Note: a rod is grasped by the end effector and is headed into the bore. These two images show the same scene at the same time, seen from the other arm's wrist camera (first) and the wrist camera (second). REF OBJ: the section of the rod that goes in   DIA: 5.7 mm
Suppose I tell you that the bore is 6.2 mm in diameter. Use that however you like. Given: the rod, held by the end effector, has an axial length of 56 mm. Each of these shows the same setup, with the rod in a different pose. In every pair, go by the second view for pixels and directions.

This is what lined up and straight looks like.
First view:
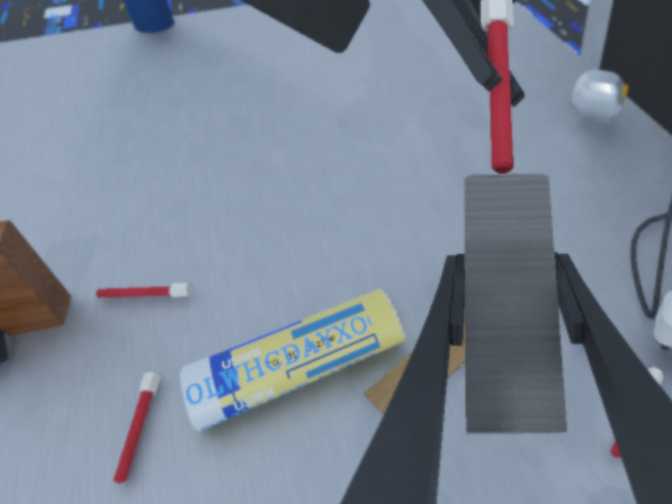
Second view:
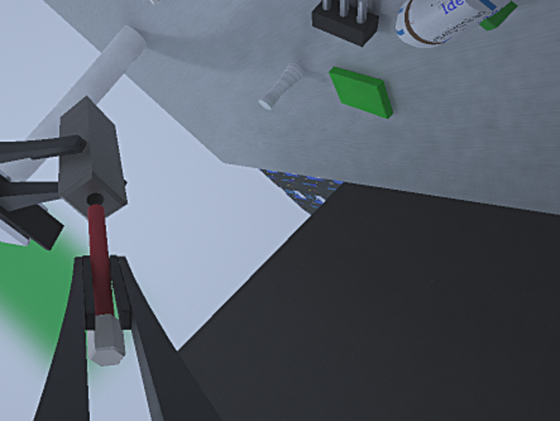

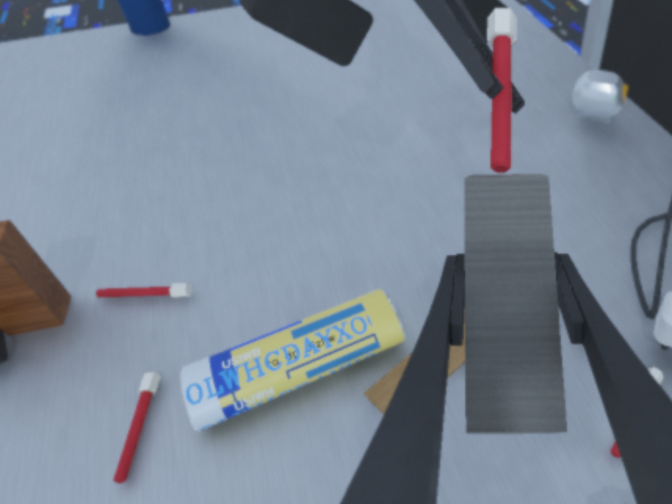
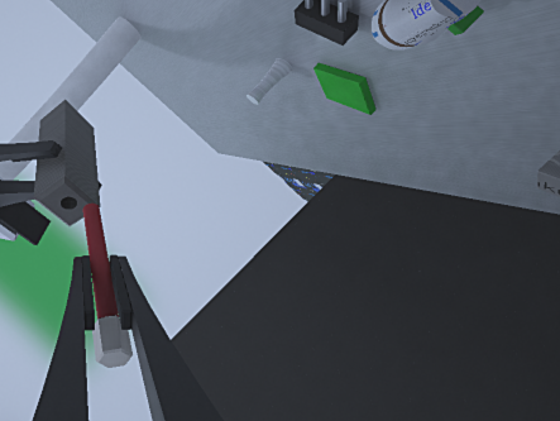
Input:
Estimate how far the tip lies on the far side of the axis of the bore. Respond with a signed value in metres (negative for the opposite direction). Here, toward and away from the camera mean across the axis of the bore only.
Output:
-0.007
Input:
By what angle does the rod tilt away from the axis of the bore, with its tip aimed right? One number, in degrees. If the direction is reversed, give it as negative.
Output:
-4
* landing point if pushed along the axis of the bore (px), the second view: [89, 188]
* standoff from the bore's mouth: 0.010 m

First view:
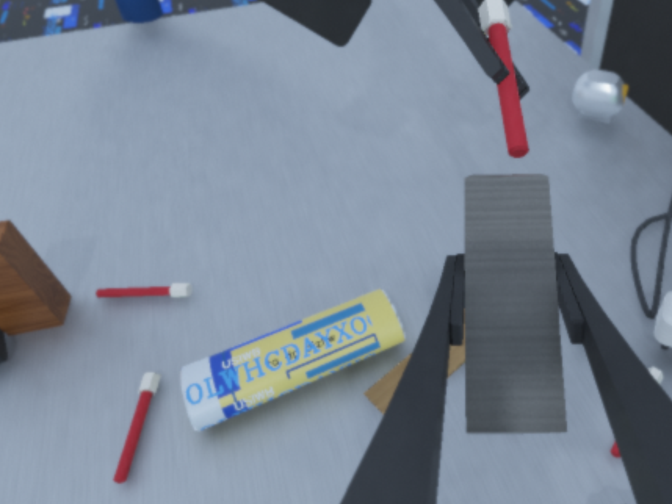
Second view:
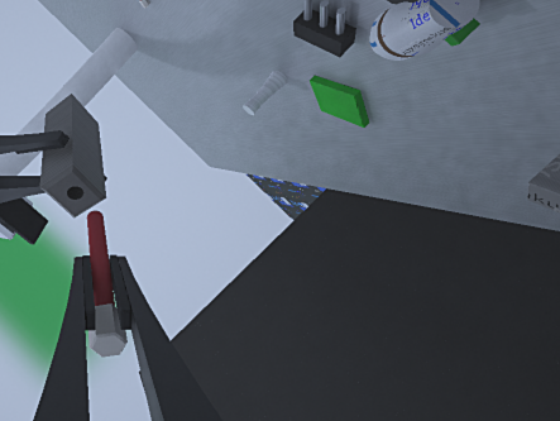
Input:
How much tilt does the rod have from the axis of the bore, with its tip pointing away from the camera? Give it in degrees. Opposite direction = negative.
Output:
+8
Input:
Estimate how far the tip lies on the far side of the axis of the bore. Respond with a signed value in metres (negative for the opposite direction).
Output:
+0.001
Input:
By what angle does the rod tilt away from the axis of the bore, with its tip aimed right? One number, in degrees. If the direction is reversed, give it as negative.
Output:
-1
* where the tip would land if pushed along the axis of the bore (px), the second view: [93, 194]
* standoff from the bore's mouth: 0.012 m

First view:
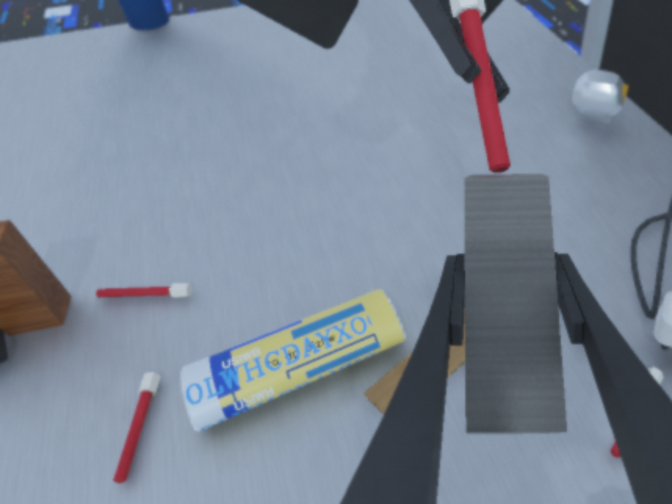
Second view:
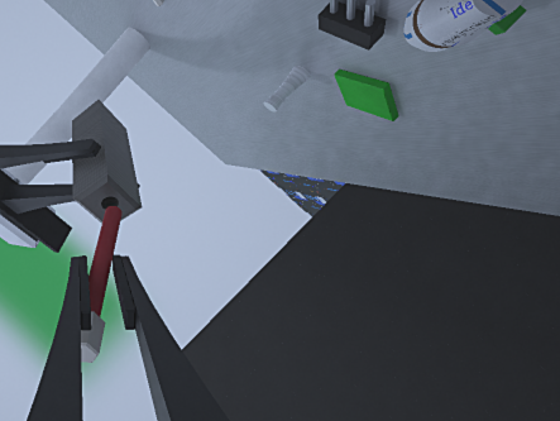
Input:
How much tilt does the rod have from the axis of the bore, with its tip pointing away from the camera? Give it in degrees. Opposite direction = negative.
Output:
+3
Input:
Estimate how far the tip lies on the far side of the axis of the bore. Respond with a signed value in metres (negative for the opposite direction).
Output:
-0.001
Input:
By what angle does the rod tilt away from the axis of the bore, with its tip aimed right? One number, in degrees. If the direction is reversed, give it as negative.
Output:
+13
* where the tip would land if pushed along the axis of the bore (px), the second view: [112, 200]
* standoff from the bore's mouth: 0.006 m

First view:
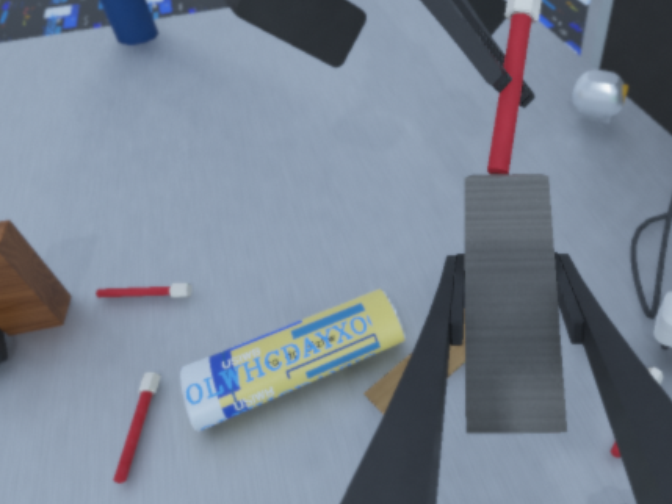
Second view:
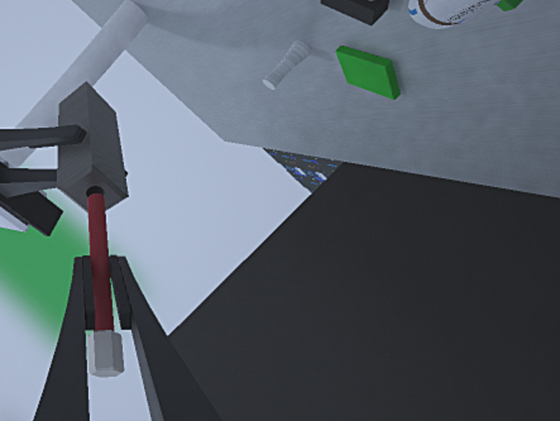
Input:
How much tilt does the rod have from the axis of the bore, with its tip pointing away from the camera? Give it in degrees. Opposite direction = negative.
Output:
-13
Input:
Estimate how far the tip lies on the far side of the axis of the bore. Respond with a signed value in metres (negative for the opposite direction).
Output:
-0.002
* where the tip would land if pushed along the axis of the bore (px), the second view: [95, 188]
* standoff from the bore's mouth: 0.004 m
